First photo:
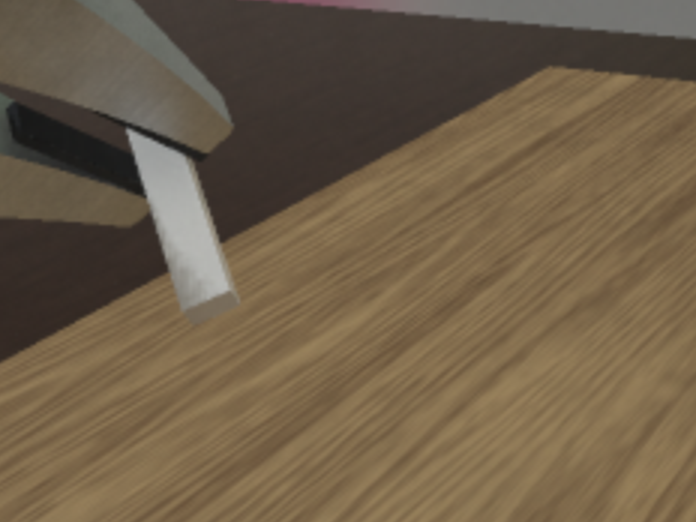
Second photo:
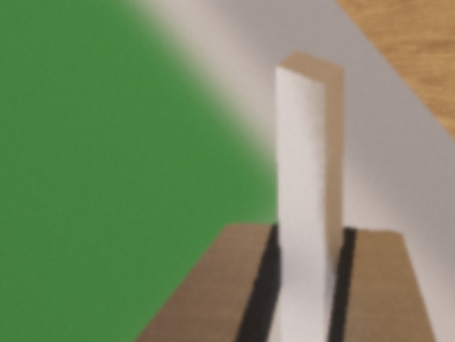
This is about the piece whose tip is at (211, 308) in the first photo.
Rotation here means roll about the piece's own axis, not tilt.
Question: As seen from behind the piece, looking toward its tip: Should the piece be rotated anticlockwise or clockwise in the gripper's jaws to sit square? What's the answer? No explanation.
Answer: clockwise
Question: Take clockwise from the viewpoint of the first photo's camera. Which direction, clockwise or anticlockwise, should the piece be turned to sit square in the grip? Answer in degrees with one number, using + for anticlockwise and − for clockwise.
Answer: 26
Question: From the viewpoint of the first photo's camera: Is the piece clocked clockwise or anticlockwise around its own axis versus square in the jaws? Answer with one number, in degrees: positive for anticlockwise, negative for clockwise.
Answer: -26
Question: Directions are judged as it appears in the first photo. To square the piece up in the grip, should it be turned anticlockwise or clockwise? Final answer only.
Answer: anticlockwise
